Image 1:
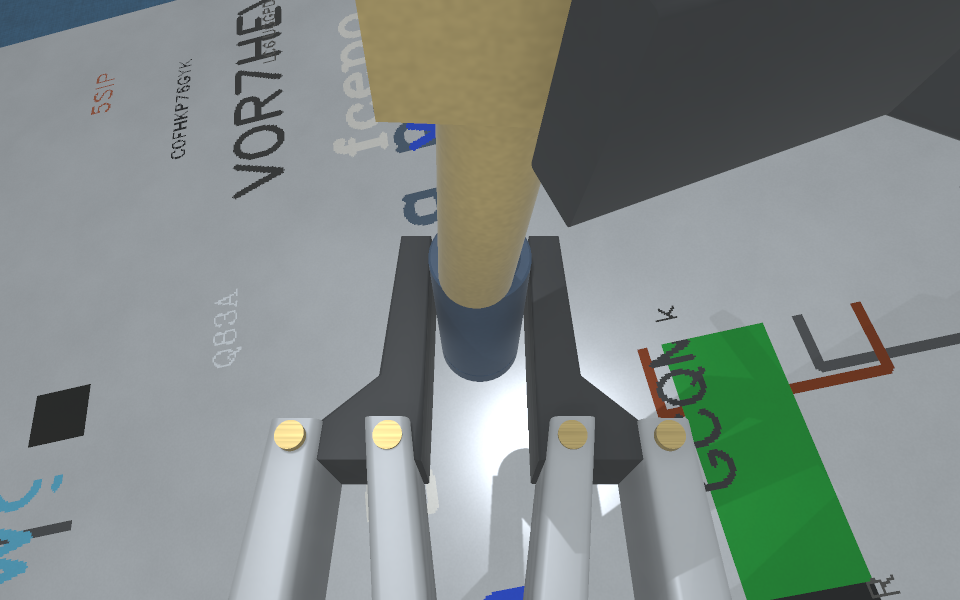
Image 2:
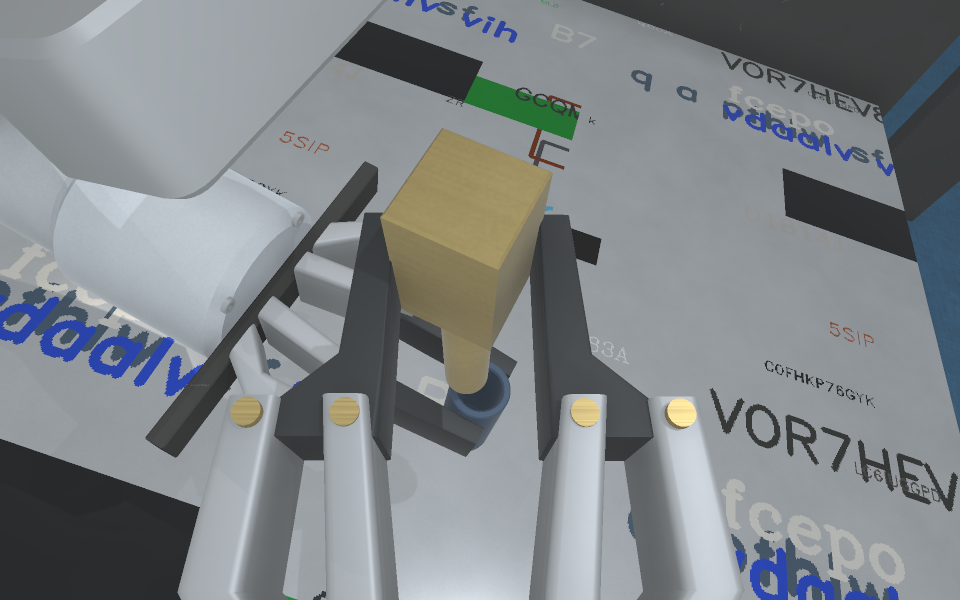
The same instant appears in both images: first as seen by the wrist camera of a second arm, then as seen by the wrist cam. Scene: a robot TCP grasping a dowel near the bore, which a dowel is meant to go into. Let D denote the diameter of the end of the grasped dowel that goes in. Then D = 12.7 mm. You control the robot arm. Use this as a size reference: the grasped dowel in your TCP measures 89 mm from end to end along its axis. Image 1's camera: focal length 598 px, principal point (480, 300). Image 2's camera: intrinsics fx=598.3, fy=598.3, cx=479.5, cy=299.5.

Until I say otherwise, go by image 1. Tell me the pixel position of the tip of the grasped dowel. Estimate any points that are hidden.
(475, 273)
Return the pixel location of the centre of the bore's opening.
(479, 255)
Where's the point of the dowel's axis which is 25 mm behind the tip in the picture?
(485, 198)
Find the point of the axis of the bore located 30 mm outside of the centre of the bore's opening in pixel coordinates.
(479, 142)
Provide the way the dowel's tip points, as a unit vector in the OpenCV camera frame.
[-0.06, 0.35, 0.94]
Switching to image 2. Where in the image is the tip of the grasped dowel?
(466, 373)
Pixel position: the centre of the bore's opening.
(480, 388)
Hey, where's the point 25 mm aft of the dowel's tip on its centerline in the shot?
(466, 341)
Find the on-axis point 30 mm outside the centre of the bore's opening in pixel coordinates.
(496, 351)
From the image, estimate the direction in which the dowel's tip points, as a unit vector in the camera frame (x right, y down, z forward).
[-0.02, 0.44, 0.90]
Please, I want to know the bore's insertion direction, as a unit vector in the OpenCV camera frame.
[-0.14, 0.45, 0.89]
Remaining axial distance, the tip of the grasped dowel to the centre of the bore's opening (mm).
3.6 mm
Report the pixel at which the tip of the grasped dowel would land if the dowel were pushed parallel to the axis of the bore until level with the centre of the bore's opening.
(465, 377)
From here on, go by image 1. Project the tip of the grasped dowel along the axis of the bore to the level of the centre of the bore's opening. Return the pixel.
(475, 282)
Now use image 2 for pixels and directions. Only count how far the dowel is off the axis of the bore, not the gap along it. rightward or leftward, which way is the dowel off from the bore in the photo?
leftward
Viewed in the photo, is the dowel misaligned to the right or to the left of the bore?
Left
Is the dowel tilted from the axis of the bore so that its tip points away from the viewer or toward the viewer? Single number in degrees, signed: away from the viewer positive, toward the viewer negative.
3
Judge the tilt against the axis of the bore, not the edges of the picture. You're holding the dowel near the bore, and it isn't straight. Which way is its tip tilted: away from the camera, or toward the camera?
away
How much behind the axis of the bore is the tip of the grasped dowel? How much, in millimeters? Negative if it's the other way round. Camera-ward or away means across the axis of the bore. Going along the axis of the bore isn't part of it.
1.4
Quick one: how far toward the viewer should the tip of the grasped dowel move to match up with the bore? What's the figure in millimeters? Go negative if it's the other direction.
1.4
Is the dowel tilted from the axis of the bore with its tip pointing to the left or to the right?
right
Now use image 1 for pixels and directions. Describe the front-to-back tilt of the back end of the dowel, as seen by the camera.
Leaning toward the camera
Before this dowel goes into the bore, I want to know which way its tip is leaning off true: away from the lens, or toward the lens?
Away from the lens
